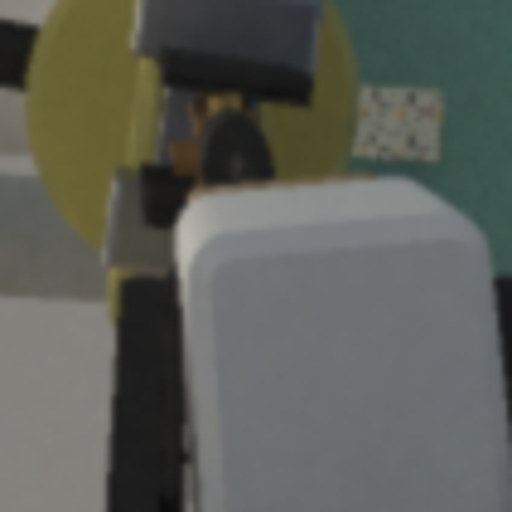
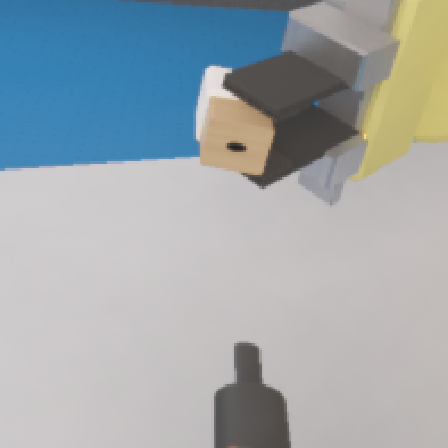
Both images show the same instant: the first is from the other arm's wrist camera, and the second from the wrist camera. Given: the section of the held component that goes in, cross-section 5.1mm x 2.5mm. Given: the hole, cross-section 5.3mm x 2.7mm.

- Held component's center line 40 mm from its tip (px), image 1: (223, 146)
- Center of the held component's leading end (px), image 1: (247, 183)
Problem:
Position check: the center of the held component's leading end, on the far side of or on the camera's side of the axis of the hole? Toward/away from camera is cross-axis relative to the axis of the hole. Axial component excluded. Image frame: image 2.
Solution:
Far side
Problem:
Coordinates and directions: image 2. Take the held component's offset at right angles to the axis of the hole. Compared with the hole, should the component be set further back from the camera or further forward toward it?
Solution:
Further forward
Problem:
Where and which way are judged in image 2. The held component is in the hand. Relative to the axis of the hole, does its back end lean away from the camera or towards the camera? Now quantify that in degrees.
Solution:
0 degrees
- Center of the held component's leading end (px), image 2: (246, 346)
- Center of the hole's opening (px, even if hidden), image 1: (291, 305)
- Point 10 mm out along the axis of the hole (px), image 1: (278, 280)
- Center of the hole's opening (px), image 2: (236, 147)
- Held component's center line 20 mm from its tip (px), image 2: (252, 436)
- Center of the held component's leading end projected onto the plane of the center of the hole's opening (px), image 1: (327, 306)
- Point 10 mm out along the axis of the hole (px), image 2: (237, 167)
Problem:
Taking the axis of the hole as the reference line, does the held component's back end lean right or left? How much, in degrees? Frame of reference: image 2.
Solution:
0 degrees
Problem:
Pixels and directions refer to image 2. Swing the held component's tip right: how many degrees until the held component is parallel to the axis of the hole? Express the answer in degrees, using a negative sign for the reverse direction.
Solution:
0
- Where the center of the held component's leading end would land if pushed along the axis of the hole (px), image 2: (235, 156)
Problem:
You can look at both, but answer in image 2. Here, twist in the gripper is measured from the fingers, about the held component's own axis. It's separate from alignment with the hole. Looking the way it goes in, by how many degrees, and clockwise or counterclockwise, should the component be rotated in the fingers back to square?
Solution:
It should be rotated 12° counterclockwise back to square.
